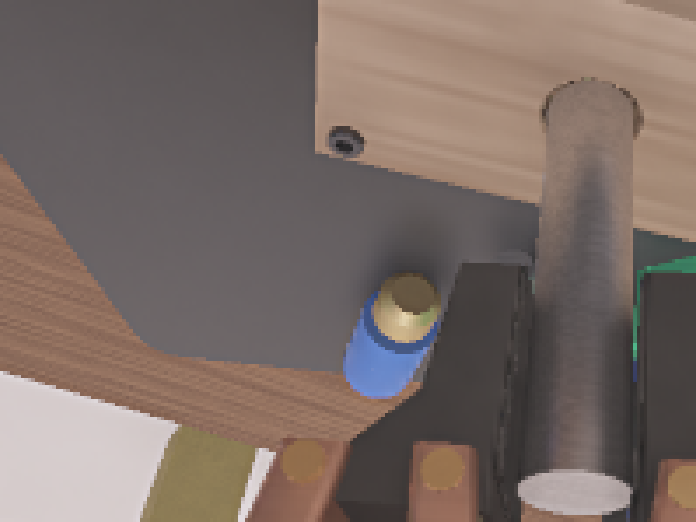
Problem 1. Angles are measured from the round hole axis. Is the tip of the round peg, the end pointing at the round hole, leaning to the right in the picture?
No
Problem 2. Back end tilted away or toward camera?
toward
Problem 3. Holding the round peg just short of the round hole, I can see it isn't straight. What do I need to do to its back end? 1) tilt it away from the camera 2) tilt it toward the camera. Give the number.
1
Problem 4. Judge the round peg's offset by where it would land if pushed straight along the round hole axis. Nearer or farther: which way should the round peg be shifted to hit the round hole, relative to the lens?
Farther
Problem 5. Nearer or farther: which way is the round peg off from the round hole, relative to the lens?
Nearer
